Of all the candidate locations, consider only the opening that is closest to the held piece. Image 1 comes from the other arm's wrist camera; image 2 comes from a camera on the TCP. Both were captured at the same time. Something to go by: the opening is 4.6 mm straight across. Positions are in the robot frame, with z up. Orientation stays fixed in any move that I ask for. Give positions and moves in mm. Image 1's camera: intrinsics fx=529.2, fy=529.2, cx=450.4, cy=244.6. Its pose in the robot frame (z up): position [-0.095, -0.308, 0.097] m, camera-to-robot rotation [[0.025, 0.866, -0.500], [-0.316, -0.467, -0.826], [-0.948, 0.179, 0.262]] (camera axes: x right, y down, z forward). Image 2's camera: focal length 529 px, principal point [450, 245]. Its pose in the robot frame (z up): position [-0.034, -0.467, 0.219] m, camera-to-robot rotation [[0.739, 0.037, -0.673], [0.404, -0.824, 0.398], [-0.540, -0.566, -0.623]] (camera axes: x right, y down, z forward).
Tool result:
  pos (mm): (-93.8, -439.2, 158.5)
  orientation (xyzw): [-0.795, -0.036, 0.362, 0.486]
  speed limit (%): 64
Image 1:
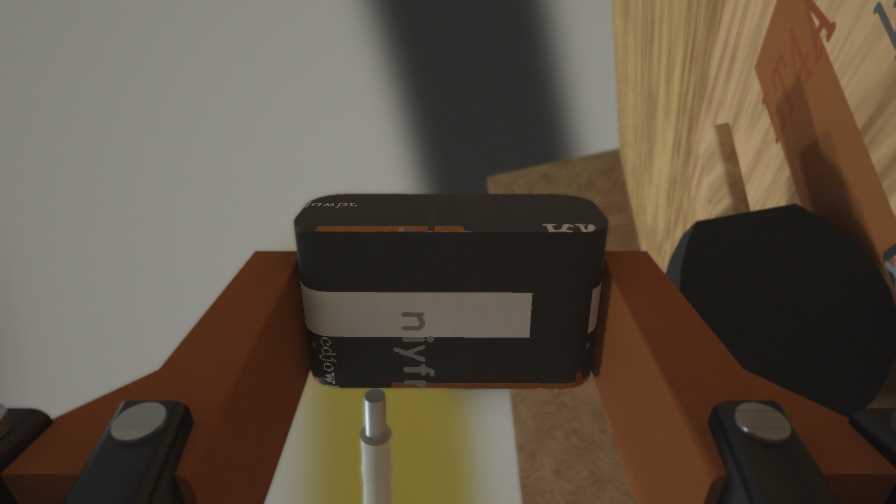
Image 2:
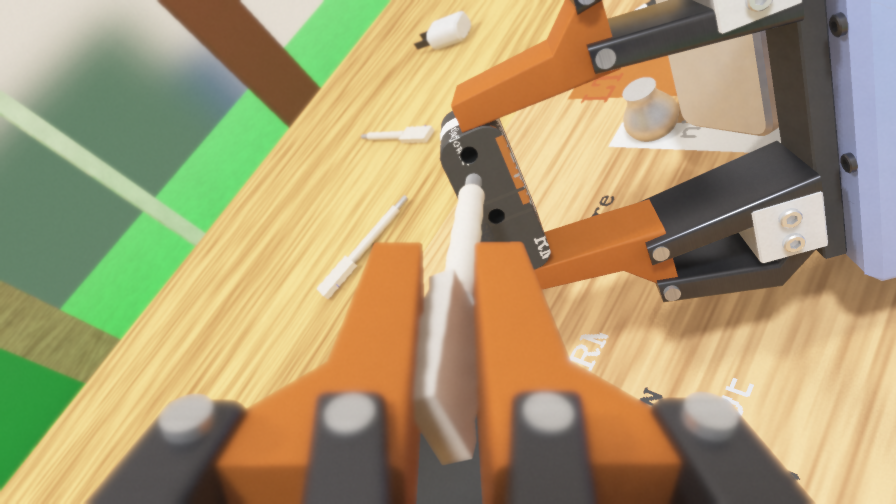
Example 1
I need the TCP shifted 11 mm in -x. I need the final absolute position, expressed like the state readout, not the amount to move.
(-104.8, -439.2, 158.5)
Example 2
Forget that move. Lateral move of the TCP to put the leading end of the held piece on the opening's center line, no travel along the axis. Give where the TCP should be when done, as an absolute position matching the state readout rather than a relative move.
(-93.5, -437.9, 161.6)
